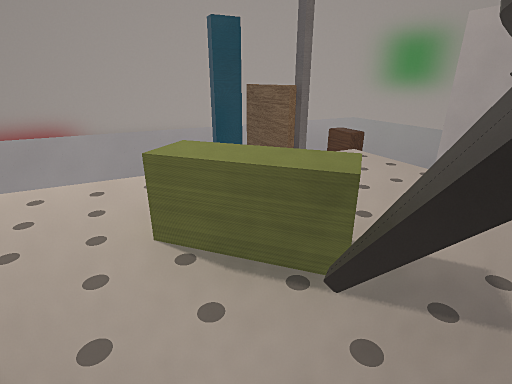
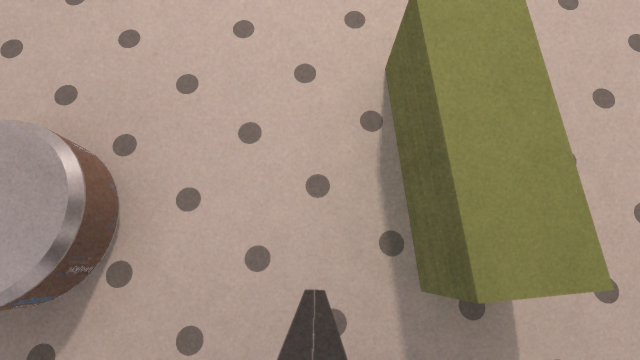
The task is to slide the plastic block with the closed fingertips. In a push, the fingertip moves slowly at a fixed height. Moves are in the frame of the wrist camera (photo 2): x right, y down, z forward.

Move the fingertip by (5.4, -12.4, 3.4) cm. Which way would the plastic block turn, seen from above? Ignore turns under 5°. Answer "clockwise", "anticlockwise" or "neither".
clockwise
